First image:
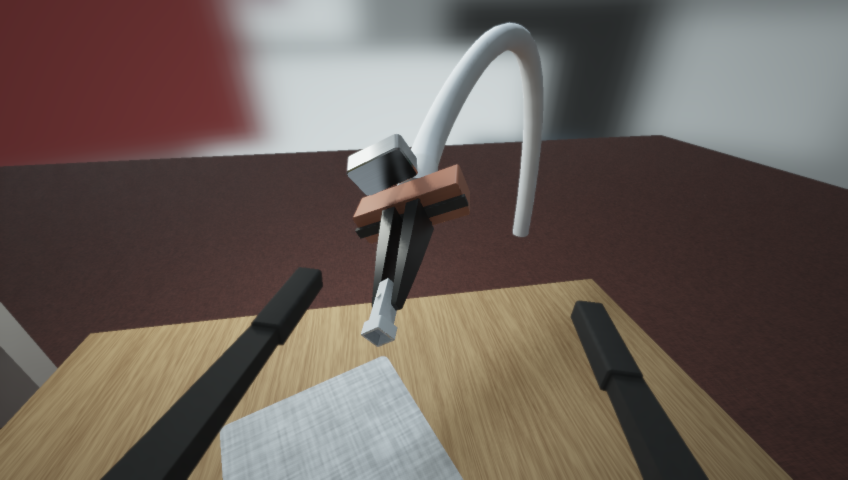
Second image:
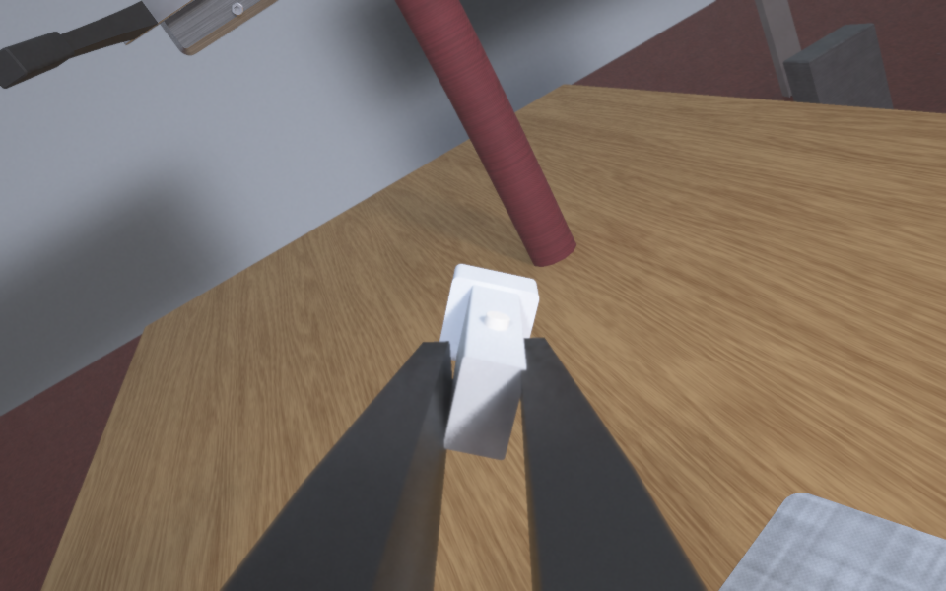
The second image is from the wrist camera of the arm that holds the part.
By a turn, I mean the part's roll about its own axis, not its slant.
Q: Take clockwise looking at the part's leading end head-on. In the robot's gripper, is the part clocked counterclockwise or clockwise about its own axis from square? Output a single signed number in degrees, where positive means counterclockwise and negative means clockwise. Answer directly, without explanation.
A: 15
